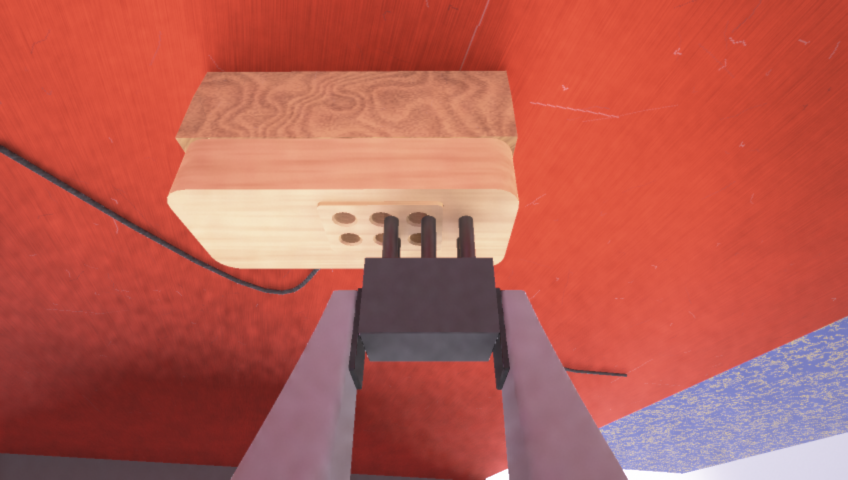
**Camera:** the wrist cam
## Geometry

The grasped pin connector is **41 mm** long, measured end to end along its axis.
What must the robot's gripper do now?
Move the grasped pin connector 15.2 mm to the left and 1.1 mm further from the camera. Then slide it straight in.
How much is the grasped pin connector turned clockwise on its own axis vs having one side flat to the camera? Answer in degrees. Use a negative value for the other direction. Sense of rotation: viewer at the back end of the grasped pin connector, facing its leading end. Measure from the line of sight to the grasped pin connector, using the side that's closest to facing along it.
0.0
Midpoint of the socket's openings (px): [383, 230]
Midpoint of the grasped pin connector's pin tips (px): [428, 230]
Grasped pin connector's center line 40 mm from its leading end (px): [429, 346]
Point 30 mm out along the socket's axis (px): [377, 313]
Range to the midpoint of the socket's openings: 14.6 cm
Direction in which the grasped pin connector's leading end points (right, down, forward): [0.00, -0.84, 0.53]
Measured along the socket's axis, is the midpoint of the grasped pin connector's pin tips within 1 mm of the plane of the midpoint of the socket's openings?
Yes
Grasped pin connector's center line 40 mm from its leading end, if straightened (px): [428, 346]
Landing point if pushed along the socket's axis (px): [428, 229]
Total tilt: 0.1°
